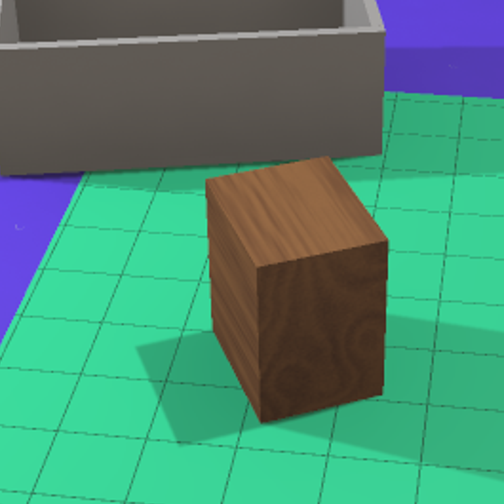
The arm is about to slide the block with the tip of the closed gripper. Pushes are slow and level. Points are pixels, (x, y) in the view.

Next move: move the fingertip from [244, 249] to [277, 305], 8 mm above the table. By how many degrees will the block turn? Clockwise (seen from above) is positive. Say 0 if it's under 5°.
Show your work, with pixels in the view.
In the view, it goes mostly down.
The center of mass is at [294, 287]. Projected to the push's height, it's at [295, 338].
The push's line passes through the center of mass.
Pushing down, through the center of mass, slides it with almost no turn.
Answer: 0
